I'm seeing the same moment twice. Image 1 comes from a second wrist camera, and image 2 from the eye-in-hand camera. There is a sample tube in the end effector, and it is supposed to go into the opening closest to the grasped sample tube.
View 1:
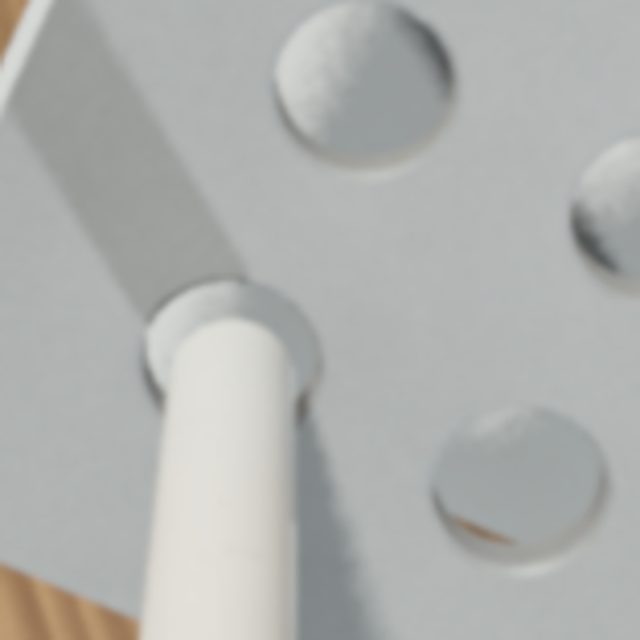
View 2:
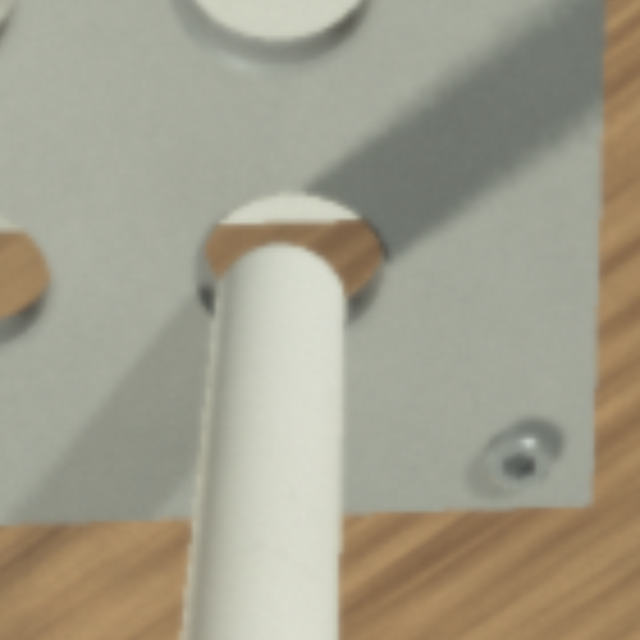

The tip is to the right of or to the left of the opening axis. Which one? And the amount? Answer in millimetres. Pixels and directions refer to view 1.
0 mm
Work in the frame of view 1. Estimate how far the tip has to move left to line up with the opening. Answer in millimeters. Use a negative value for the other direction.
0
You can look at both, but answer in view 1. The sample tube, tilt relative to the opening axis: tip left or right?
left
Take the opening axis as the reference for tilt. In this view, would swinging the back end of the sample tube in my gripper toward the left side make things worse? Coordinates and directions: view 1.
No
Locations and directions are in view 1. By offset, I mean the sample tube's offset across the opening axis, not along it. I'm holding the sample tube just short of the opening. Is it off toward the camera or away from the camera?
It's off toward the camera.
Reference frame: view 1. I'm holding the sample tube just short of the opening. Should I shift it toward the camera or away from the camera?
I should shift it away from the camera.
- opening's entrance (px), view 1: [229, 366]
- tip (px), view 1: [232, 371]
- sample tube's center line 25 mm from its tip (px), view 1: [222, 565]
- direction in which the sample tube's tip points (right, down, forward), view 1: [-0.06, -0.19, 0.98]
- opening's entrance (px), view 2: [292, 273]
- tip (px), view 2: [280, 292]
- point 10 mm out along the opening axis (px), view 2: [290, 368]
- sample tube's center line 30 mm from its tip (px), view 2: [261, 603]
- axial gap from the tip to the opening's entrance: 2 mm
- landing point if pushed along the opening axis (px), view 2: [281, 273]
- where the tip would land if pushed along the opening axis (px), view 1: [234, 358]
